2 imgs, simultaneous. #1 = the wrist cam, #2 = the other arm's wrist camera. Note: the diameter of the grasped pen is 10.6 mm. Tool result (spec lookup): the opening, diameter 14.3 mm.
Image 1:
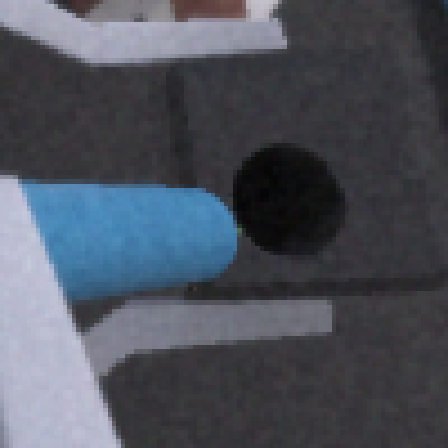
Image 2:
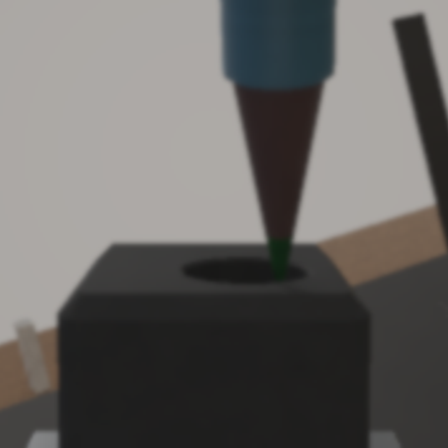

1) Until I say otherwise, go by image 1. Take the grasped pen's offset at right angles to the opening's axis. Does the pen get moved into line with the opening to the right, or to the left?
right

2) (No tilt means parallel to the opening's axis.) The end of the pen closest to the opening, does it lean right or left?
It leans right.

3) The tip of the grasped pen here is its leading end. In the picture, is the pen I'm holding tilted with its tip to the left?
No

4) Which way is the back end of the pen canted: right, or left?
It's canted left.

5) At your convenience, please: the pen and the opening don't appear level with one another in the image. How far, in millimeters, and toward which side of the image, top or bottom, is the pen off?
Toward the bottom, 3.7 mm

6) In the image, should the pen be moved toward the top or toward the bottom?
Top

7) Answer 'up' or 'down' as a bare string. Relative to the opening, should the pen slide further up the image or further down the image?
up
